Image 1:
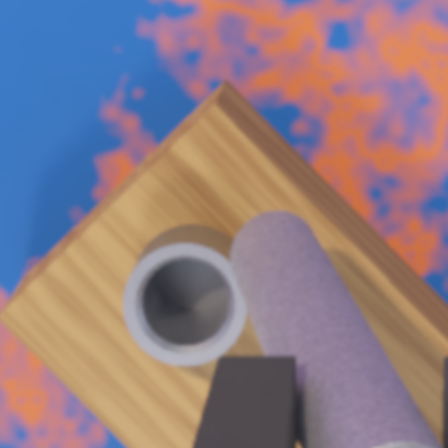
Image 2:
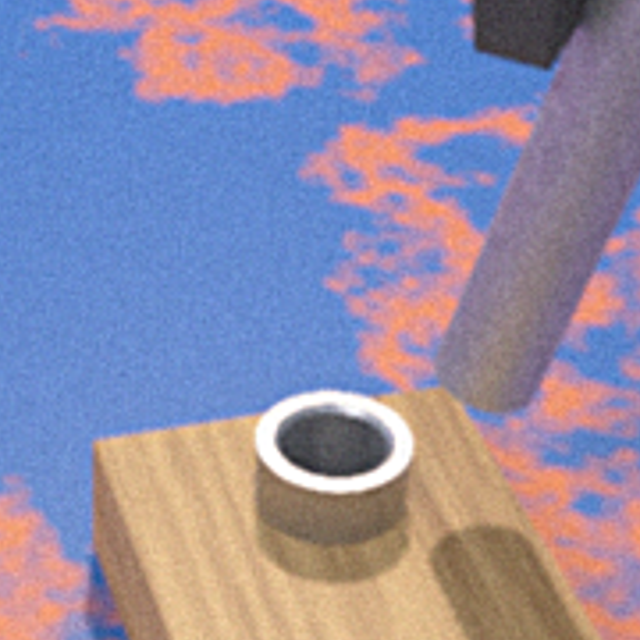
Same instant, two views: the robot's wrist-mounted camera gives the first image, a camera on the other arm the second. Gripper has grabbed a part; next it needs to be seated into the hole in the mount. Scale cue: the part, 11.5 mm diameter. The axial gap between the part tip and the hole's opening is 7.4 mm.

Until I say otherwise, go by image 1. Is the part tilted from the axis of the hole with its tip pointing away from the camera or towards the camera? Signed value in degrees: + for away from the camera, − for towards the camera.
4
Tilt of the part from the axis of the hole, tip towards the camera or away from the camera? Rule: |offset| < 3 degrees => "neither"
away
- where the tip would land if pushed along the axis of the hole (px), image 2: (477, 429)
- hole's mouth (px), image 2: (334, 440)
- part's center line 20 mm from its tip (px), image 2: (549, 233)
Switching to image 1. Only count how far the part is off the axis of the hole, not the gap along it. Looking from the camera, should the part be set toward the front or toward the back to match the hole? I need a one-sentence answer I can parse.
It should be set toward the back.
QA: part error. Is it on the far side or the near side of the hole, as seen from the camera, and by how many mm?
Near side, 12.5 mm
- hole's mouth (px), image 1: (185, 304)
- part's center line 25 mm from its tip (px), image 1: (310, 327)
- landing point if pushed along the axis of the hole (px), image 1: (278, 235)
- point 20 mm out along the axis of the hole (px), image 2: (347, 288)
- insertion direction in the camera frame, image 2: [0.01, 0.74, 0.67]
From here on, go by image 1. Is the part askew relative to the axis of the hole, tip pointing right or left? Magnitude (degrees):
12 degrees left
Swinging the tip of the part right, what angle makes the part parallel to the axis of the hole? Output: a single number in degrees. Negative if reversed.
12
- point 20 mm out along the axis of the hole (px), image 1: (163, 368)
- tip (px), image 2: (484, 375)
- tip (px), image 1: (274, 254)
